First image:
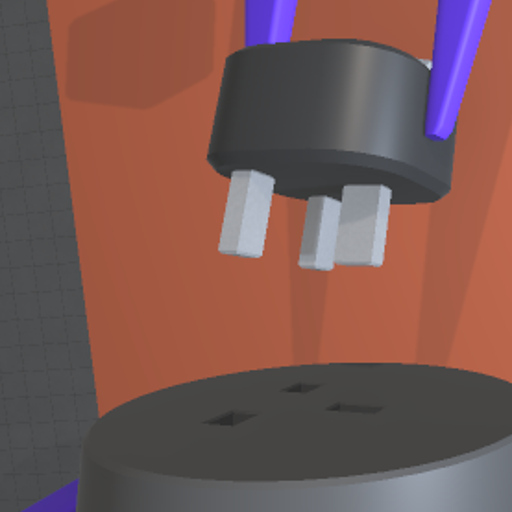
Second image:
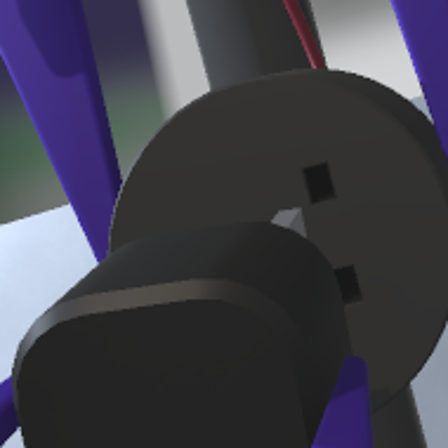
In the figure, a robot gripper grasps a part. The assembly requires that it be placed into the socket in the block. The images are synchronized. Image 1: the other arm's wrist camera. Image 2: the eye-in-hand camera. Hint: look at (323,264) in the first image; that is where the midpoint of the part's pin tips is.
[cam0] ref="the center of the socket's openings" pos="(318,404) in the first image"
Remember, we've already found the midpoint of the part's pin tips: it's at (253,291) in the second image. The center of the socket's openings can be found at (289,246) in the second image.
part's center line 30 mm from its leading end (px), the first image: (344,115)
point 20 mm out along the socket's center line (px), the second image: (255,275)
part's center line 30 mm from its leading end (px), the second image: (187,391)
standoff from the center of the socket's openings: 25.7 mm
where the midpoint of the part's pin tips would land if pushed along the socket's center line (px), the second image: (297,251)
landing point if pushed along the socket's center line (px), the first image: (315,402)

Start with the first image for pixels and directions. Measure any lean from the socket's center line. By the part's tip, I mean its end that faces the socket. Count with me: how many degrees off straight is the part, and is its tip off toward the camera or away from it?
8.1 degrees, toward the camera.

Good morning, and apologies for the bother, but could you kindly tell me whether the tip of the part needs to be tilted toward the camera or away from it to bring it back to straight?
Away

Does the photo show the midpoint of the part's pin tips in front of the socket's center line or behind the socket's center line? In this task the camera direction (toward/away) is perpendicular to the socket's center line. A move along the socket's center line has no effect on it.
behind

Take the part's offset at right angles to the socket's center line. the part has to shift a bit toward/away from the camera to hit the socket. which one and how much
toward, 1.9 mm

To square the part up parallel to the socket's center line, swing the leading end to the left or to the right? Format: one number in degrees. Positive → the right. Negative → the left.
4.6

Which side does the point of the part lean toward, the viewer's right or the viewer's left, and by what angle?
The viewer's left, 4.6°

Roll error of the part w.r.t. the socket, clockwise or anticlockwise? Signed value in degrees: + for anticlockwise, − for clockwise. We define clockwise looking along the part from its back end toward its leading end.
-6.6
